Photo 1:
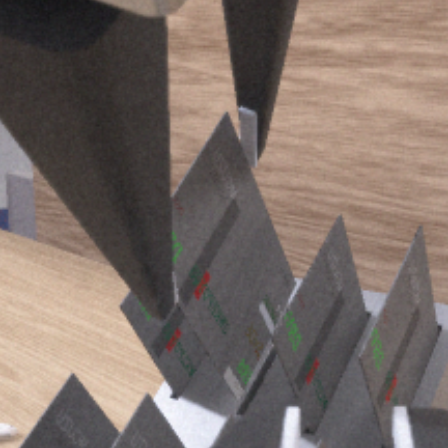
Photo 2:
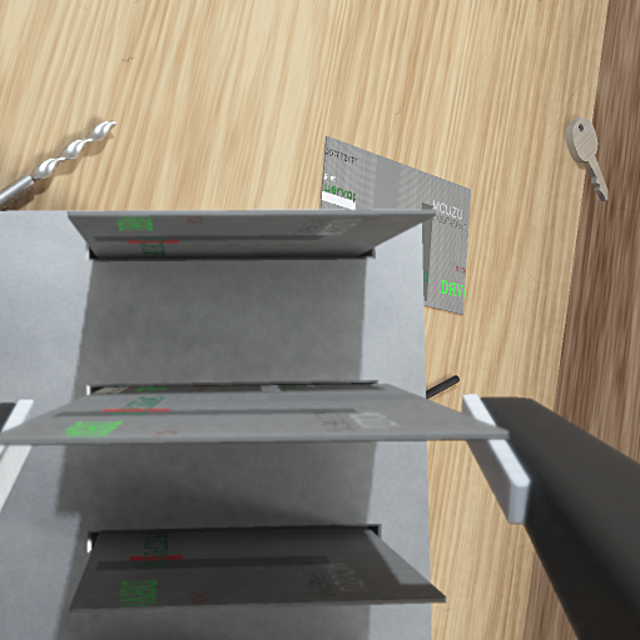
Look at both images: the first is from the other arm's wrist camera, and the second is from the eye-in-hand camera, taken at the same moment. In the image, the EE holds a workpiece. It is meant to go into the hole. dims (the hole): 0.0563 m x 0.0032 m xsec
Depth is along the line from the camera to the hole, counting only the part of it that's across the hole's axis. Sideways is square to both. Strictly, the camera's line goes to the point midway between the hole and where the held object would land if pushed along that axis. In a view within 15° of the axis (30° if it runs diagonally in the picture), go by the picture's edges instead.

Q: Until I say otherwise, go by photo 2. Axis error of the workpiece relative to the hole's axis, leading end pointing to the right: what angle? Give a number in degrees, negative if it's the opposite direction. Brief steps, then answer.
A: Leading end at [247, 387]
50 mm back along its center line: [247, 409]
If it were straight, that would be at [274, 400]
The difference has a component of 27.4 px to the left
At about 7.11 px/mm, that's 27.4 / 7.11 = 3.9 mm
Its back end leans asin(3.9 / 50) = 4° that way, so its leading end points to the right
Answer: 4
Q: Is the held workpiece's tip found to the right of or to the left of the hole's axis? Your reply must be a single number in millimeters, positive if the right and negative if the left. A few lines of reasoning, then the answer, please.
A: Leading end at [247, 387], hole at [233, 392]
Gap along the axis ≈ 5.6 mm
Pushed straight in, it lands at [244, 386]
Its miss has a component of 10.9 px to the right
Scale that way ≈ 5.08 px/mm
Offset = 10.9 / 5.08 = 2.1 mm
Answer: 2.1
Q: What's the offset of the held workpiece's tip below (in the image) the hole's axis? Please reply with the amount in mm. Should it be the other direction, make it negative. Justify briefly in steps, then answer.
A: Leading end at [247, 387], hole at [233, 392]
Gap along the axis ≈ 5.6 mm
Pushed straight in, it lands at [244, 386]
Its miss has a component of 6.0 px toward the top of the picture
Scale that way ≈ 5.1 px/mm
Offset = 6.0 / 5.1 = 1.2 mm
Answer: -1.2
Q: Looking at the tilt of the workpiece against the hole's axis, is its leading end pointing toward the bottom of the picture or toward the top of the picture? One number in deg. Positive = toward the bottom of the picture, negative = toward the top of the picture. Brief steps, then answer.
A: Leading end at [247, 387]
50 mm back along its center line: [247, 409]
If it were straight, that would be at [274, 400]
The difference has a component of 9.4 px toward the bottom of the picture
At about 7.15 px/mm, that's 9.4 / 7.15 = 1.3 mm
Its back end leans asin(1.3 / 50) = 1° that way, so its leading end points toward the top of the picture
Answer: -1
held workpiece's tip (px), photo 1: [267, 340]
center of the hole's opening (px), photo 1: [272, 354]
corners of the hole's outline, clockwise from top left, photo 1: [298, 298], [305, 299], [242, 416], [235, 414]
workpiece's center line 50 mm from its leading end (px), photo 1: [225, 255]
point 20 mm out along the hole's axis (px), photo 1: [257, 320]
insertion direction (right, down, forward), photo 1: [0.20, 0.62, 0.76]
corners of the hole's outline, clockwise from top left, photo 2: [89, 387], [375, 382], [376, 398], [89, 403]
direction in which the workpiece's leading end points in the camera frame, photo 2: [0.02, 0.03, 1.00]
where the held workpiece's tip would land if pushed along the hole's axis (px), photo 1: [271, 349]
